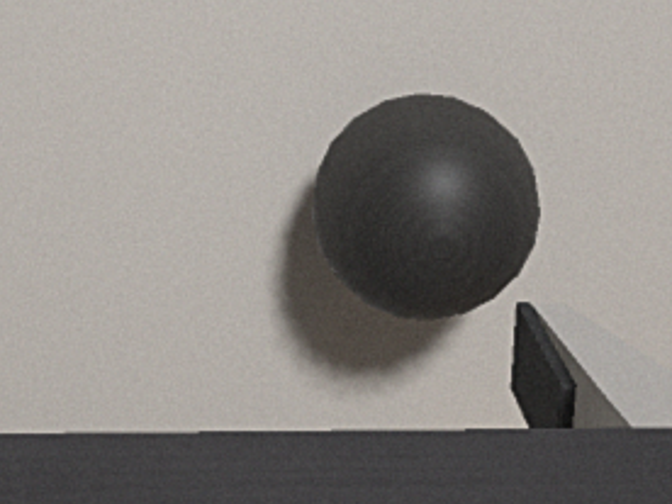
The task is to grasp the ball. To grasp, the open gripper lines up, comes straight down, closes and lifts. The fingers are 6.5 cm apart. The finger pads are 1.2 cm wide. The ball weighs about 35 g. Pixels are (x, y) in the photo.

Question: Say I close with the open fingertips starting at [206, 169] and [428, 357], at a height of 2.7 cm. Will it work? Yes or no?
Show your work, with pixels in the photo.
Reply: Way in: clear.
The fingers overlap it by 1.2 cm from their tips.
They only catch its edge, so the first finger pushes it aside.
Answer: No
